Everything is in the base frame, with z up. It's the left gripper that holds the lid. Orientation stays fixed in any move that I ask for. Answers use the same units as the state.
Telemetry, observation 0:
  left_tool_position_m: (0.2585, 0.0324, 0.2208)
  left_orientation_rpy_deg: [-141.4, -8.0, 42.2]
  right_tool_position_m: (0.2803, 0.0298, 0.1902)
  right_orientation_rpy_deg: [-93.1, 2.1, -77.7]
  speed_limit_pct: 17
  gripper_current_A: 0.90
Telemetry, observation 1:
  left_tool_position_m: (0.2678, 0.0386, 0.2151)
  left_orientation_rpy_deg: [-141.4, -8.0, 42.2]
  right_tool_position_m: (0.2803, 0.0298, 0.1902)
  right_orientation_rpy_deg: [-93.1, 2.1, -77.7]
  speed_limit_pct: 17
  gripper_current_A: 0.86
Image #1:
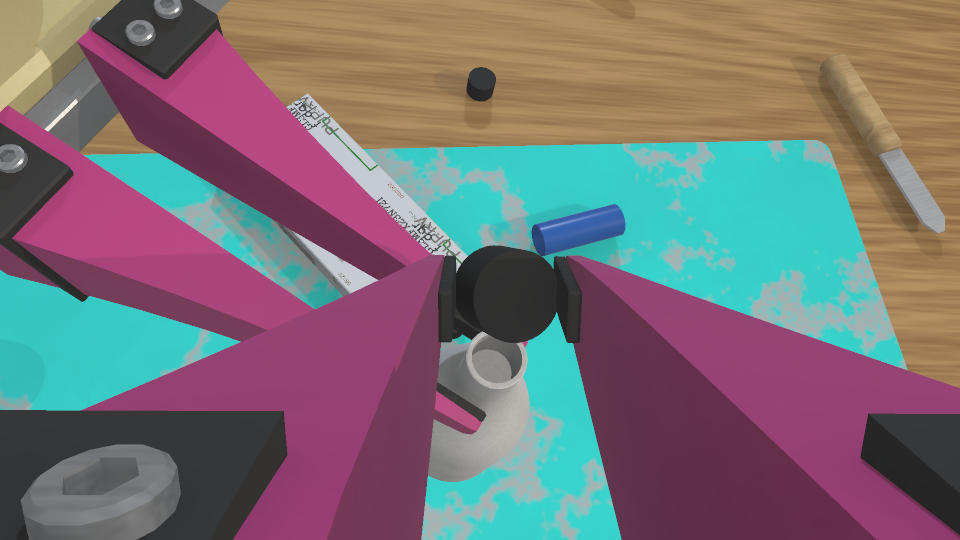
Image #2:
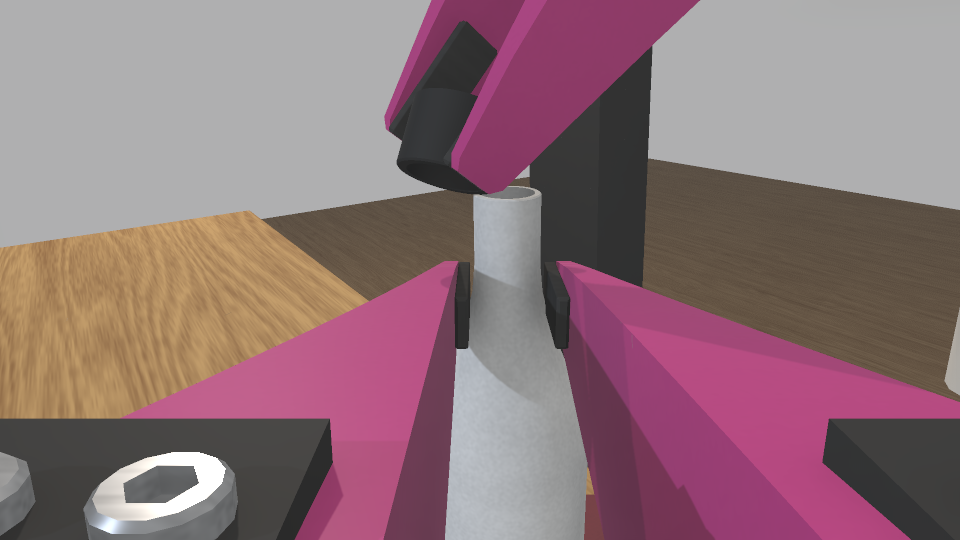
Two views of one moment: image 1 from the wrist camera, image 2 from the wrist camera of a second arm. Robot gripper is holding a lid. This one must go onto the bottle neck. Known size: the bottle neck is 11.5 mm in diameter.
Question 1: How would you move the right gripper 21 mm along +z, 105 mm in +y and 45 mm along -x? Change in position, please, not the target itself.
(-0.0450, 0.1050, 0.0210)
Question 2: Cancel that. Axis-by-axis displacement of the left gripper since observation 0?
(0.0093, 0.0062, -0.0057)
